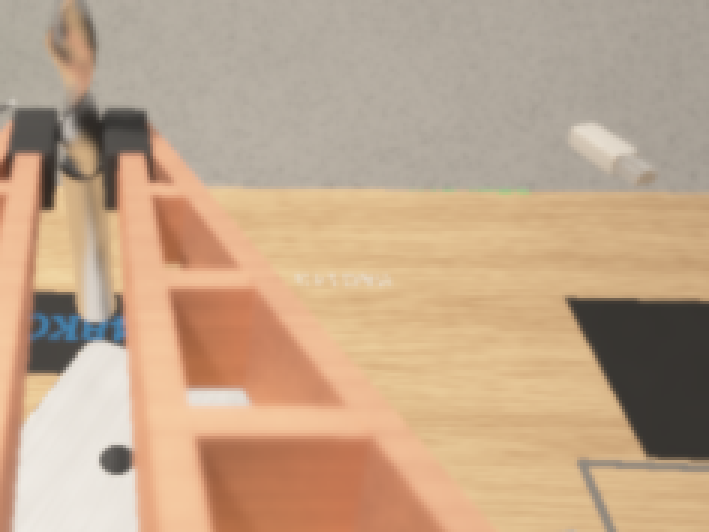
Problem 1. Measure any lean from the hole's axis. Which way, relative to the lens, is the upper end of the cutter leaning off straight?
Toward the lens
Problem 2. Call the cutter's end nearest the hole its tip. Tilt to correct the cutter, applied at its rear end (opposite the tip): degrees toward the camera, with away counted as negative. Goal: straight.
-15.5°
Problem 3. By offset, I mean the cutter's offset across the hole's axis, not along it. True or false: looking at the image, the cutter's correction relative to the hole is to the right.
True
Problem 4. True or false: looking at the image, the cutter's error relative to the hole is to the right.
False
